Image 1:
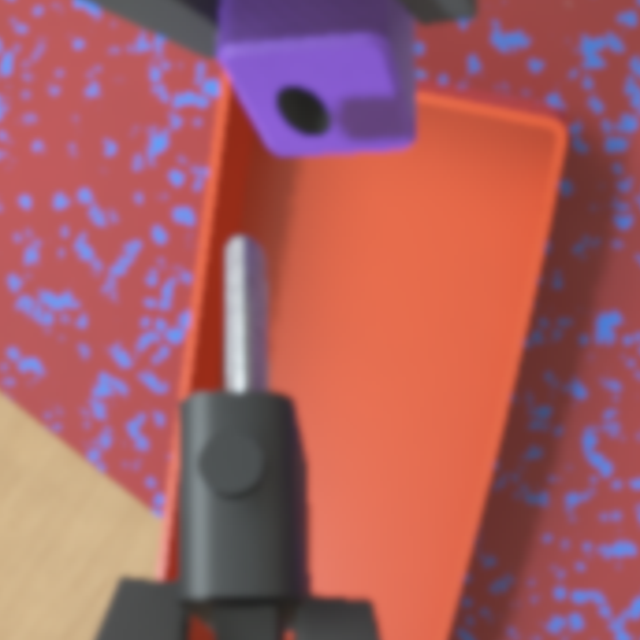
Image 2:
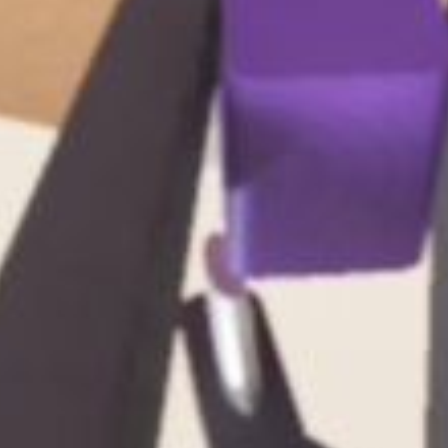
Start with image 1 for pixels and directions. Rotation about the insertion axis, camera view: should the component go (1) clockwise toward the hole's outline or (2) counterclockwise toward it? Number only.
2
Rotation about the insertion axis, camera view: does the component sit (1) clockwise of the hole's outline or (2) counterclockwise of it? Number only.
1
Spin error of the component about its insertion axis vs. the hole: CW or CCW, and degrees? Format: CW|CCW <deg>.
CW 8.7
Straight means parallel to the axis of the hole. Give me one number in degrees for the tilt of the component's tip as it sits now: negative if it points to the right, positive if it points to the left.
+4.0°
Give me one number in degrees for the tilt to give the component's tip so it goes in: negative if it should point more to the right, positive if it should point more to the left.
-4.0°
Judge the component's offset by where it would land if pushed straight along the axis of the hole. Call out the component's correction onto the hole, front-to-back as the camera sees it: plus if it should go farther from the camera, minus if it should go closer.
-3.0 mm
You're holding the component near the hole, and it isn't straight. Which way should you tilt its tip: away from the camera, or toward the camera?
toward
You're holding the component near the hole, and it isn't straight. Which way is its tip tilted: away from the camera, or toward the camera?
away
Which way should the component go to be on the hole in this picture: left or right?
right
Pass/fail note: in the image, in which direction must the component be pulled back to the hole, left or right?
Right
